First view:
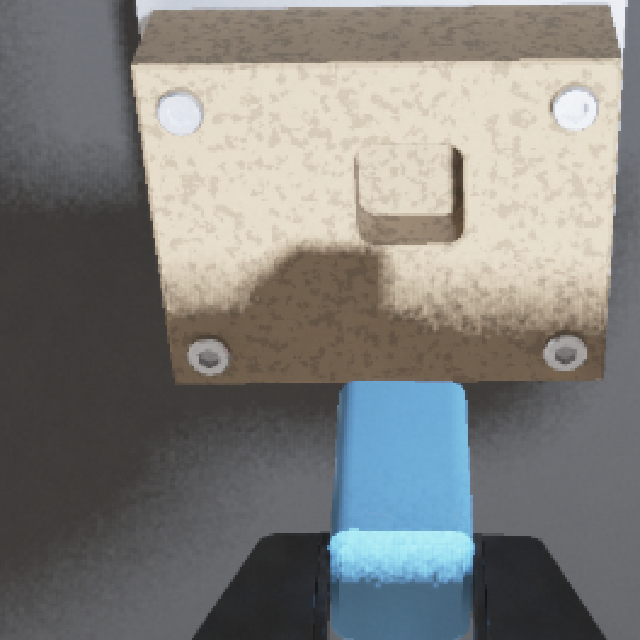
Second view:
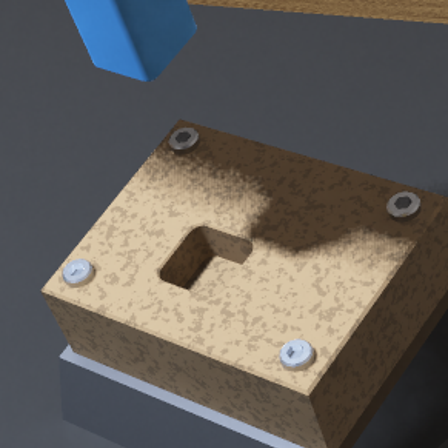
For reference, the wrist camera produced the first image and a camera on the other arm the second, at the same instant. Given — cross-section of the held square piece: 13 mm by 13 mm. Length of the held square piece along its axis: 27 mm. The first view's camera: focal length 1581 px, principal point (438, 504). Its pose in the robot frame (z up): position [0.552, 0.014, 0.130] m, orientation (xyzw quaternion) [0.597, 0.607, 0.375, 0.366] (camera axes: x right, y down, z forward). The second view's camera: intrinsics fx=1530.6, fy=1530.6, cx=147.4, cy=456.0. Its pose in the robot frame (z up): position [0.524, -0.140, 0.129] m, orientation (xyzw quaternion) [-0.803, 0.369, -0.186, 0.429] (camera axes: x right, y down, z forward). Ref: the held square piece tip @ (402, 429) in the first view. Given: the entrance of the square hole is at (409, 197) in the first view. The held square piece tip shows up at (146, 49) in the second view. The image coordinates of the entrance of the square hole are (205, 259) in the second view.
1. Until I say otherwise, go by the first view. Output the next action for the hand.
Twist the held square piece 2° counterclockwise, as seen from its tail end. Shift the held square piece 4.5 mm towards the camera. Then guide it straight in.
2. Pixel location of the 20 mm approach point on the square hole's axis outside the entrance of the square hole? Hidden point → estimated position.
(406, 275)
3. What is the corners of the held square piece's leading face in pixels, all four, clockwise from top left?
(348, 383), (457, 384), (454, 473), (349, 472)
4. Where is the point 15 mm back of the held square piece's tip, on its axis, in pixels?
(401, 514)
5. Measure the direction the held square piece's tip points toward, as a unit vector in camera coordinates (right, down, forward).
[-0.01, -0.59, 0.81]
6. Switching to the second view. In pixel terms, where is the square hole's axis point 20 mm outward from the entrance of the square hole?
(174, 180)
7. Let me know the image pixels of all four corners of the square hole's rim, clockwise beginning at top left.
(196, 221), (257, 242), (215, 298), (153, 276)
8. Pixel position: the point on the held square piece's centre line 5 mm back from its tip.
(136, 24)
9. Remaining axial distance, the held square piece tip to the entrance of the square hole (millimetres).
44.7 mm
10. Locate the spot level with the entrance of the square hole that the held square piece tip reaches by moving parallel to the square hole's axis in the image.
(219, 241)
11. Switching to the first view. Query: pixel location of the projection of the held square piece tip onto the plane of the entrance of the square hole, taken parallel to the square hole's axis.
(409, 229)
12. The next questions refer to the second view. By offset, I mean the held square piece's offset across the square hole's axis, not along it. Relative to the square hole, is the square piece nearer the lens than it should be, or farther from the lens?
Farther
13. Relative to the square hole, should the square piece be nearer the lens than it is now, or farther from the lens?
Nearer
